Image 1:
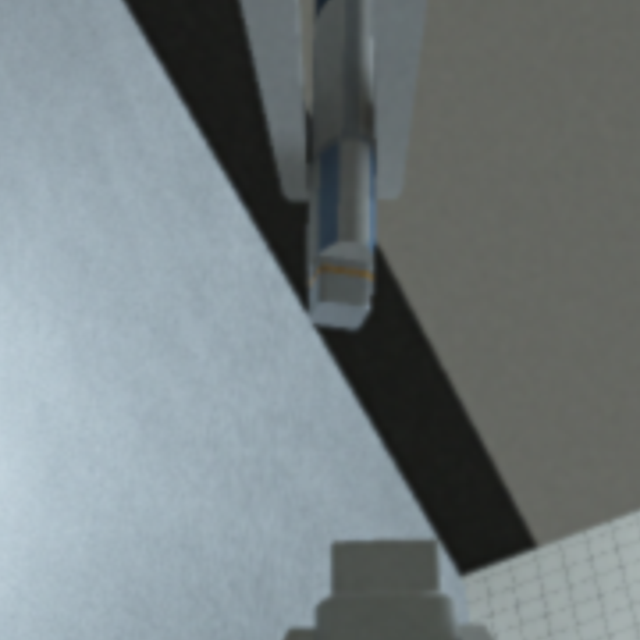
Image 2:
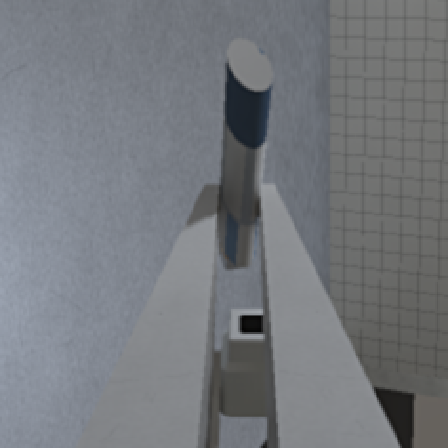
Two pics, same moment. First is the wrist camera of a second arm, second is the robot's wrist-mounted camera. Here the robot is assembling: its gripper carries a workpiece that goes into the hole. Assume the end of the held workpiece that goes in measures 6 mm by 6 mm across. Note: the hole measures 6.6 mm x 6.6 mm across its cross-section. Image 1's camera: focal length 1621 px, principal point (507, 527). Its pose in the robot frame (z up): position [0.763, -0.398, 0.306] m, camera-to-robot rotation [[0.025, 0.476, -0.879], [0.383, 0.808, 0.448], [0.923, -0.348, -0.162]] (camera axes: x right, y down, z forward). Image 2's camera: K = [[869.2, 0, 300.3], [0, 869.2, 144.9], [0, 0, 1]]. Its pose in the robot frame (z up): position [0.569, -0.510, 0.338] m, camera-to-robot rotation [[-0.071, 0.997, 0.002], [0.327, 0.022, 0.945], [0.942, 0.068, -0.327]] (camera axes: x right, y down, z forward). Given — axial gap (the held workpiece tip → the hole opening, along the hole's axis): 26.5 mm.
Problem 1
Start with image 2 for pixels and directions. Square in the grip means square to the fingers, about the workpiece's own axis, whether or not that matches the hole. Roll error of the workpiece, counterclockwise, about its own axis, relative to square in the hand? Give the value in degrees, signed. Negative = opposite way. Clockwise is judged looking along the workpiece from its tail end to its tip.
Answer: 15
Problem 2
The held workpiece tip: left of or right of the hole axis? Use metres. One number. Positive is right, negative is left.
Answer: -0.004
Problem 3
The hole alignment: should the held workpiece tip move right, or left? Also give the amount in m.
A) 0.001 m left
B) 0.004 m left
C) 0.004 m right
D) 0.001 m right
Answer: C
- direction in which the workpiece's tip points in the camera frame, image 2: [-0.10, 0.73, 0.68]
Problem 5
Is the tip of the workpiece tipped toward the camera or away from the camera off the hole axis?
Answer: away
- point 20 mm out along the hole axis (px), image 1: (382, 416)
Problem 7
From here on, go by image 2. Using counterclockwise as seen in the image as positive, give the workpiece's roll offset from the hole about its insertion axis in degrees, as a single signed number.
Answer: 15
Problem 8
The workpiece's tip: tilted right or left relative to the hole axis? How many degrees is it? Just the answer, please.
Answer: 2° left
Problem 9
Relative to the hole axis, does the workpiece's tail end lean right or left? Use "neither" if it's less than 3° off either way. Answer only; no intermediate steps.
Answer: neither
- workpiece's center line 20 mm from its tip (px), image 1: (342, 158)
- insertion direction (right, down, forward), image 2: [-0.06, 0.87, 0.49]
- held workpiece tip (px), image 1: (339, 315)
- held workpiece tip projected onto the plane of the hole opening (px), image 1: (339, 515)
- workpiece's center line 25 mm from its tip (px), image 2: (241, 173)
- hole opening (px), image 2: (253, 323)
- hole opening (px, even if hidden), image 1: (385, 565)
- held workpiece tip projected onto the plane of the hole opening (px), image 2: (233, 354)
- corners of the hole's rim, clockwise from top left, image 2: (239, 314), (267, 314), (267, 333), (238, 333)
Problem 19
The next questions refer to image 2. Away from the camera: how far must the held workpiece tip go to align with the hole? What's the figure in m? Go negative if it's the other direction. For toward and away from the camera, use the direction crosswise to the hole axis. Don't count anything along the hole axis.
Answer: 0.010
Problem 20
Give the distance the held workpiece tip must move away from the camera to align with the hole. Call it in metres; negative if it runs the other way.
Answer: 0.010
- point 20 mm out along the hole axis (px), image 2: (255, 254)
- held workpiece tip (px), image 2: (235, 257)
